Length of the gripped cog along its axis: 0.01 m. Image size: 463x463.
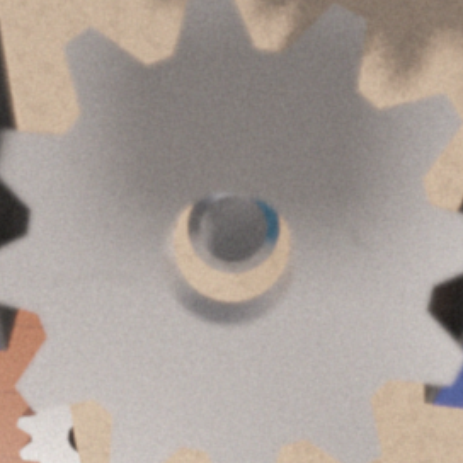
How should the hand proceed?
It's lined up and straight, so slide it straight on.
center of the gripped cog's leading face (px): (231, 244)
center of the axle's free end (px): (233, 229)
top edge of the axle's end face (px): (233, 195)
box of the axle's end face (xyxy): [200, 195, 267, 262]
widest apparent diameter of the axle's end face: 67 px
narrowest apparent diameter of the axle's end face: 67 px
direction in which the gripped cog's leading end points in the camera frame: [0.04, -0.24, 0.97]
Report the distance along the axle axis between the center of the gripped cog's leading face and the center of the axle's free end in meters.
Can't tell exactly from nearly end-on: about 0.0110 to 0.0220 m. A look from the side would settle it.
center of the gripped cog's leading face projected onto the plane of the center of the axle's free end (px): (233, 228)
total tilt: 0°
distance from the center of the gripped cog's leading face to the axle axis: 0.0001 m
